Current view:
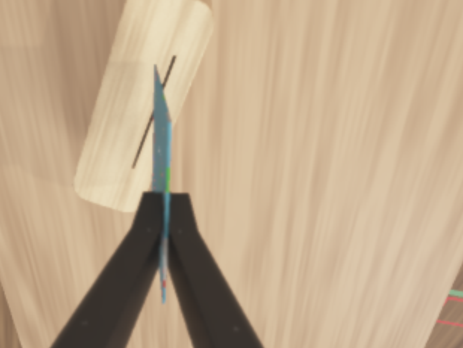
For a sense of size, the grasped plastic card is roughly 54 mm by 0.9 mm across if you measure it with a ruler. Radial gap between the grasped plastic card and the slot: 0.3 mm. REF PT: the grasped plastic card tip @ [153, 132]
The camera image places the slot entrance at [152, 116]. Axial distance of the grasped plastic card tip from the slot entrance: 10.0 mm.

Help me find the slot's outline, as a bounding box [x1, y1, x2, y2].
[131, 56, 175, 167]

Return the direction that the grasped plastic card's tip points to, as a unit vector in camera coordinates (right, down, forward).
[-0.09, -0.50, 0.86]

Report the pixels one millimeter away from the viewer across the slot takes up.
2.2

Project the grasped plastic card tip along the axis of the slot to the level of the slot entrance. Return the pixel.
[155, 122]

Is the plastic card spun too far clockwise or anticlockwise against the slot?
anticlockwise

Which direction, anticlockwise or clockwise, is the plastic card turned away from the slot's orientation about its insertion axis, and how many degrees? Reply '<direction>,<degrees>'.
anticlockwise,18

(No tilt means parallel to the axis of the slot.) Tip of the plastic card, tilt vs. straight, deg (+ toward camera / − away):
-10°

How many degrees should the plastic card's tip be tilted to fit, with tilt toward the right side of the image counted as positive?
4°

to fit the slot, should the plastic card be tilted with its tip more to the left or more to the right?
right

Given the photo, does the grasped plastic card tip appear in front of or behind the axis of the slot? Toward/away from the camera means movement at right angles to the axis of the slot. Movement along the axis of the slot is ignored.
behind

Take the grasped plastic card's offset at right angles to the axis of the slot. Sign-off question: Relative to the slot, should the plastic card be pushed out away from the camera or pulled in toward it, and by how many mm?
In toward the camera, 2.5 mm

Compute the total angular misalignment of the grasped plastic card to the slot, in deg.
11°

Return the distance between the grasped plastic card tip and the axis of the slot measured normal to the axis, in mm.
2.9 mm
